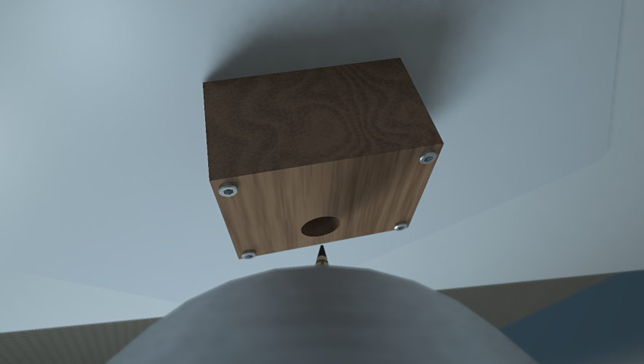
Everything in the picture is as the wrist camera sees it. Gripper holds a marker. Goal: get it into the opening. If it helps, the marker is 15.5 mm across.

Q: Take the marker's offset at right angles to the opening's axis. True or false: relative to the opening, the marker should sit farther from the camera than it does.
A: False
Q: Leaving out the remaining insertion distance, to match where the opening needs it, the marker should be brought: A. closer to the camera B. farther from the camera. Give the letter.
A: A
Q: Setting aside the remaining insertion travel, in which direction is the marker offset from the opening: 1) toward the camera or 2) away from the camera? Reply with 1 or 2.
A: 2
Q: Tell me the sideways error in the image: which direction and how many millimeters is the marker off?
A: Left, 2 mm
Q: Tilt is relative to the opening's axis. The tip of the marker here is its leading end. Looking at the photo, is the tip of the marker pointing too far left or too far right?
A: It's pointing too far right.
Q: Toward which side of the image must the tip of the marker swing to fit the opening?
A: Left
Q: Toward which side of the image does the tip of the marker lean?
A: Right
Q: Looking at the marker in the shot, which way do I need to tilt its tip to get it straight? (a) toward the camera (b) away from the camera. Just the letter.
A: a
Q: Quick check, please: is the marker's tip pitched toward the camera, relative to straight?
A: No
